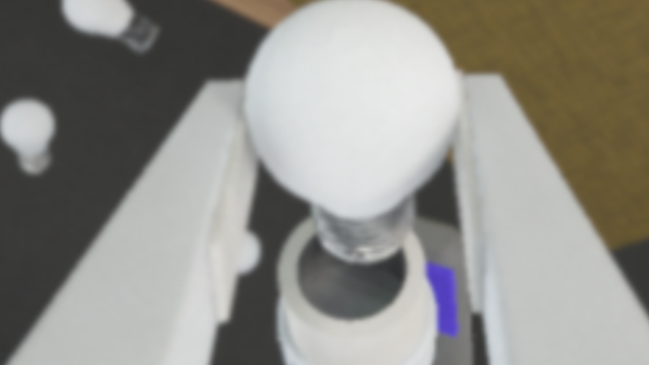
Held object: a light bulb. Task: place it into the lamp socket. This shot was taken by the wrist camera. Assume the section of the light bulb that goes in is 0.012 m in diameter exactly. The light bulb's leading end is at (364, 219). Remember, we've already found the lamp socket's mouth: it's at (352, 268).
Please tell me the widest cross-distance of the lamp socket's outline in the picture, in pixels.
112 px

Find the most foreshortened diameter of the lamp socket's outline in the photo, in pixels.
101 px

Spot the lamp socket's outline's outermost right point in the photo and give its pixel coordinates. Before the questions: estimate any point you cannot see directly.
(407, 262)

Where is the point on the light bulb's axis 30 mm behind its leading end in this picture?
(350, 76)

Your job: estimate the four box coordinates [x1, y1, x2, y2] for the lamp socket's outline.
[296, 219, 407, 321]

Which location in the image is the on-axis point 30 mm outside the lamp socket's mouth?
(337, 137)

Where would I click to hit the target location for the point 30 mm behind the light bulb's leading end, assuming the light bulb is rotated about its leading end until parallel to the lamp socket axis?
(352, 75)

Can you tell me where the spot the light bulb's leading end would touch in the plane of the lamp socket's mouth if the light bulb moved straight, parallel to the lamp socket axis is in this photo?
(365, 237)

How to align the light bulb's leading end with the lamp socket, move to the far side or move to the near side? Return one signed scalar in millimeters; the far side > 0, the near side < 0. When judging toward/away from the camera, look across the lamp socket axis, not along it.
-4

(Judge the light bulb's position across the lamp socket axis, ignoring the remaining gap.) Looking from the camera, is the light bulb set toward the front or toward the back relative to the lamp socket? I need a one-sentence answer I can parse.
It is set toward the back.

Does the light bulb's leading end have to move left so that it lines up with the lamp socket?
Yes

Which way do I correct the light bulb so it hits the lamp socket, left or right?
left
